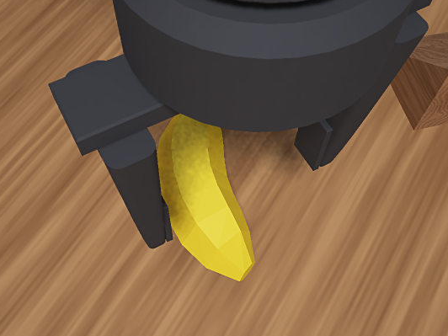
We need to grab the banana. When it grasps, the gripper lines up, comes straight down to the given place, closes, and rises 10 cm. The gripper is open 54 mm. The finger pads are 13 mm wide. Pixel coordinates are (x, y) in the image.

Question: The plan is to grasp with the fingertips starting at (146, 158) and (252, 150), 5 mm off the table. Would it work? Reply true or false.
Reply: true
